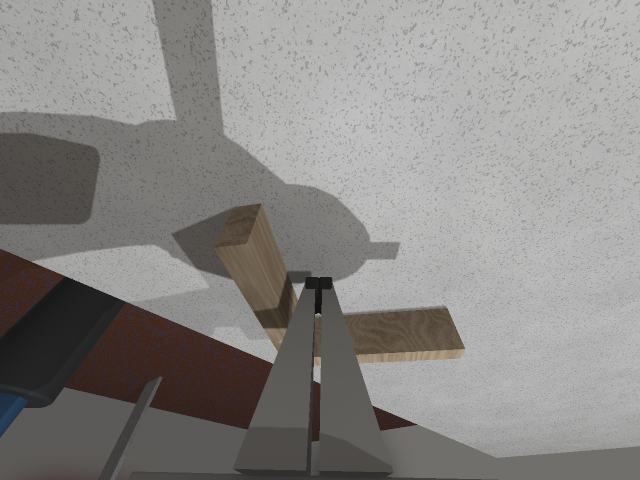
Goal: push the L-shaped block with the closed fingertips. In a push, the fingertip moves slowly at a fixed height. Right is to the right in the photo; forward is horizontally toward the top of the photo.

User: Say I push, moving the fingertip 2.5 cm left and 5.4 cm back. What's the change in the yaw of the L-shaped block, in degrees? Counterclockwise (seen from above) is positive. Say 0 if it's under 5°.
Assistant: 23

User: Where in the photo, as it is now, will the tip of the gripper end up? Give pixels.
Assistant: [285, 326]

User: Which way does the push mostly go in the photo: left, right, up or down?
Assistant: down

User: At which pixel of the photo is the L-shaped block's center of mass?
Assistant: [327, 319]

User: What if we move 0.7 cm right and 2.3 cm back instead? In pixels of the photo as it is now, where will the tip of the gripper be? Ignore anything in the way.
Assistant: [329, 303]

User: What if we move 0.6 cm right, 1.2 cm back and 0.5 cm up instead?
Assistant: [327, 300]
